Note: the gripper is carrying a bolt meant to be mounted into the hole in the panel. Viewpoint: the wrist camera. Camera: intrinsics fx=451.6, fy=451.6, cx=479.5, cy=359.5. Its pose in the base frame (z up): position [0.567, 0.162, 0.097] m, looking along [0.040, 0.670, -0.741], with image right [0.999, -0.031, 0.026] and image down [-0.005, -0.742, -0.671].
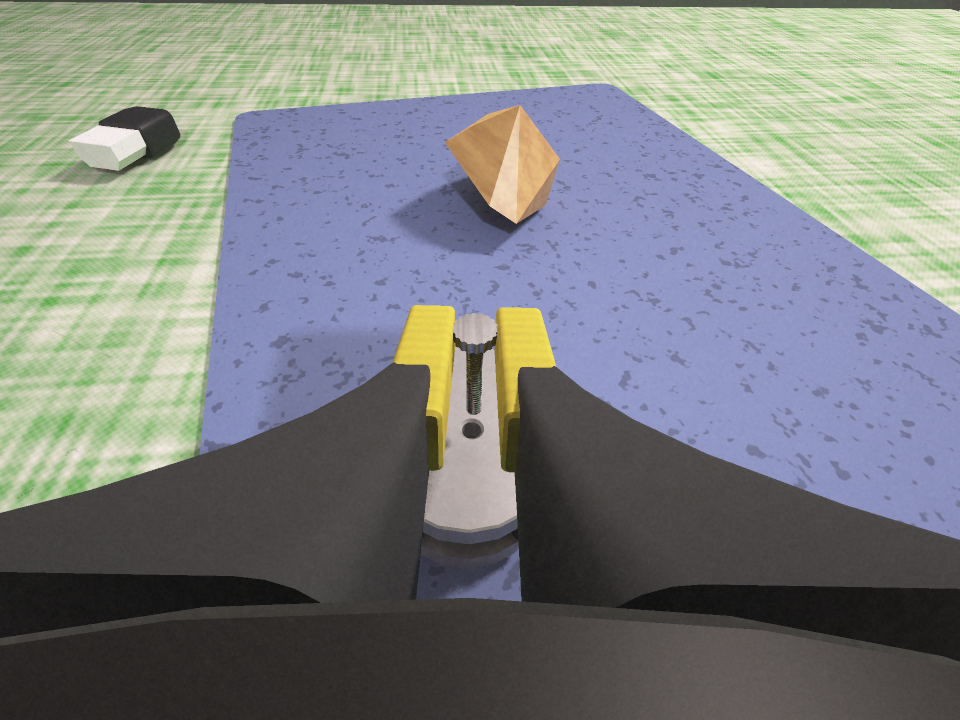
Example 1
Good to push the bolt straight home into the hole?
Yes. It's lined up and straight, so guide it straight in.
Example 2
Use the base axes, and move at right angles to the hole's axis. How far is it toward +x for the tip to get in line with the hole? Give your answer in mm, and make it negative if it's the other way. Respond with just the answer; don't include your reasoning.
-0.4
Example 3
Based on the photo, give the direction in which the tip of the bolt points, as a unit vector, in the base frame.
[0.01, 0.00, -1.00]
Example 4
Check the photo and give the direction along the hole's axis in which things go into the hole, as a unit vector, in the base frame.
[0.00, 0.00, -1.00]
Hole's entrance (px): [471, 428]
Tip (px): [473, 409]
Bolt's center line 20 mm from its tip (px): [475, 335]
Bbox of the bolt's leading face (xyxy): [466, 403, 481, 415]
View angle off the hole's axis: 33°
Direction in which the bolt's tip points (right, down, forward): [-0.02, 0.67, 0.74]
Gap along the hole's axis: 6.7 mm
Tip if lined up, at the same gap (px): [471, 409]
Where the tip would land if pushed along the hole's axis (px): [473, 428]
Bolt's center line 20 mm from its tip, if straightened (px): [475, 335]
